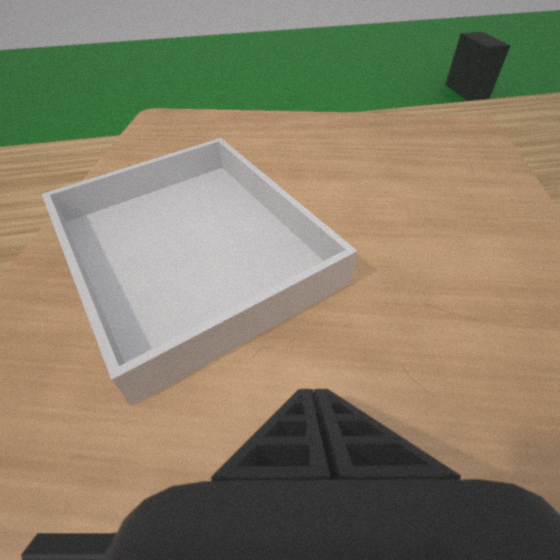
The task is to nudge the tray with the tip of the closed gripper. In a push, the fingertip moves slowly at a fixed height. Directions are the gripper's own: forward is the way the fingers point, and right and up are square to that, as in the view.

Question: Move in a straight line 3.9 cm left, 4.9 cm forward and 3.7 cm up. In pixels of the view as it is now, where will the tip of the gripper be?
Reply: (227, 285)

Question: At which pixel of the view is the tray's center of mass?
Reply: (190, 242)

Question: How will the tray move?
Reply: It slides along with almost no turn.
